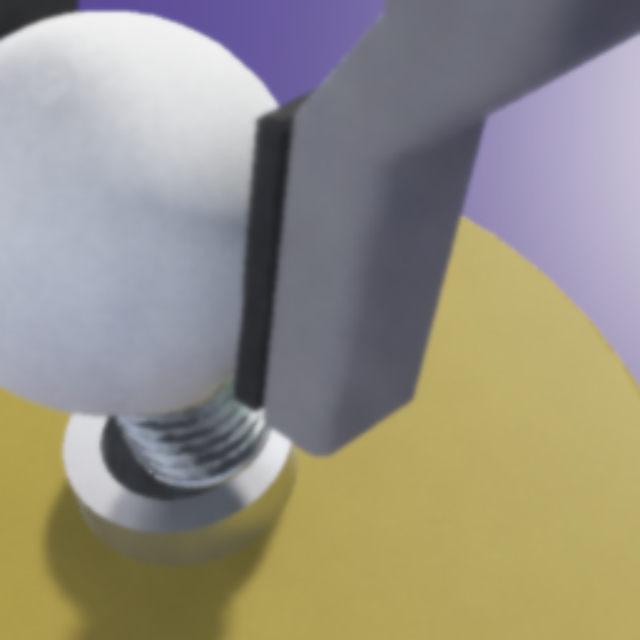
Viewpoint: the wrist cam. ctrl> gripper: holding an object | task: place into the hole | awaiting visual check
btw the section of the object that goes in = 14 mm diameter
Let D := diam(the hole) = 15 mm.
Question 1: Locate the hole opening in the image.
[176, 435]

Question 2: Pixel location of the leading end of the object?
[202, 425]

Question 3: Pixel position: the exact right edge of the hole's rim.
[251, 416]

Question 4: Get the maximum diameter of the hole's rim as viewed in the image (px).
155 px

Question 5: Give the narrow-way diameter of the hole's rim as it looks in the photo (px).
122 px

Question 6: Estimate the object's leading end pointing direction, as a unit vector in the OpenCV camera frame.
[0.27, 0.55, 0.79]

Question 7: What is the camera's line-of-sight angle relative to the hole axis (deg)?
38°

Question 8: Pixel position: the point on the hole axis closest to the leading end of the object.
[167, 404]

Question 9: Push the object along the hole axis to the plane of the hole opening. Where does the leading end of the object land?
[210, 457]

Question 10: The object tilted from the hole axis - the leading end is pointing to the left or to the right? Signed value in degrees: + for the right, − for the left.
+6

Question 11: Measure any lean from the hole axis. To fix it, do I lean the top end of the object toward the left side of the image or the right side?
Right side

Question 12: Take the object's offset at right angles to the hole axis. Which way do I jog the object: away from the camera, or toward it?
away

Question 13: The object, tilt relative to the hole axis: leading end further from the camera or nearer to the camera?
Further

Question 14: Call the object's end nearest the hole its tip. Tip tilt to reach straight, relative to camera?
5° toward the camera.

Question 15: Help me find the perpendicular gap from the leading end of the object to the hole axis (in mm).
4 mm
